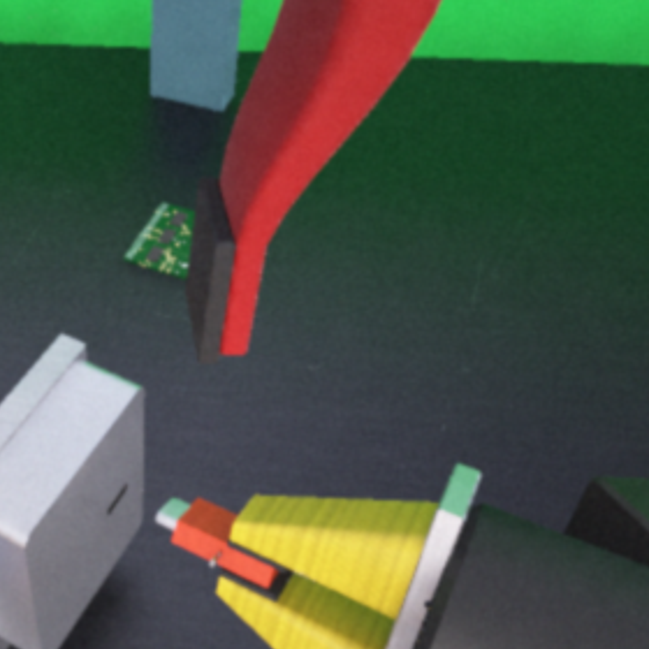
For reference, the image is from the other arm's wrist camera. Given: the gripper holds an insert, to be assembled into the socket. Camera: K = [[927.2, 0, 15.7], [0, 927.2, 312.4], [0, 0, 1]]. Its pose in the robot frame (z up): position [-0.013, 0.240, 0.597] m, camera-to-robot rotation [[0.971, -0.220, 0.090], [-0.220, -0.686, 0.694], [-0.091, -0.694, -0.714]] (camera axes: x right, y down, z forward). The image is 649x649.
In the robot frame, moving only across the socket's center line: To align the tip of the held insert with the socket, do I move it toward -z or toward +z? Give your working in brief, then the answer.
Move toward the bottom of the picture ≈ 3.7 mm, along [-0.65, -0.59, -0.48]
Move away from the viewer ≈ 8.2 mm, along [0.36, 0.32, -0.88]
z: 3.7 × -0.48 + 8.2 × -0.88 = -9.0 mm
Answer: -z
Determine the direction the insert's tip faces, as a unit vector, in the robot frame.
[-0.69, 0.72, -0.03]
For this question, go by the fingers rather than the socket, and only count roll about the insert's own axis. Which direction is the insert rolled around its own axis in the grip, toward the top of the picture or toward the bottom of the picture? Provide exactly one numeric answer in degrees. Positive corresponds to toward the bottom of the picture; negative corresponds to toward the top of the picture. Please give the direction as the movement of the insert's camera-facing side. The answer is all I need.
-4
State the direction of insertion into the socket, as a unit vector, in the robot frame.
[-0.67, 0.74, 0.00]
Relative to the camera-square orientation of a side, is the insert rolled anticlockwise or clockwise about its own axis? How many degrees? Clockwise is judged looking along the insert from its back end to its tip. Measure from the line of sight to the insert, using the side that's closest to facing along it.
34° anticlockwise
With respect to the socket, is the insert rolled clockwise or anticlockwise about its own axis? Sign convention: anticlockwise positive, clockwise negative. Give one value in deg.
-26
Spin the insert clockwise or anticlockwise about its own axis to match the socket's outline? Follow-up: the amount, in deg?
26° anticlockwise
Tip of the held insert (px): [164, 509]
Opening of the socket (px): [117, 499]
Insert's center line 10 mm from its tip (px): [196, 524]
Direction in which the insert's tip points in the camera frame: [-0.82, -0.32, 0.46]
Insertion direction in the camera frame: [-0.81, -0.36, 0.45]
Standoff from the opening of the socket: 16.5 mm
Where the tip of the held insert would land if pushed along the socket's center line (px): [116, 484]
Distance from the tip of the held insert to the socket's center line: 9.0 mm
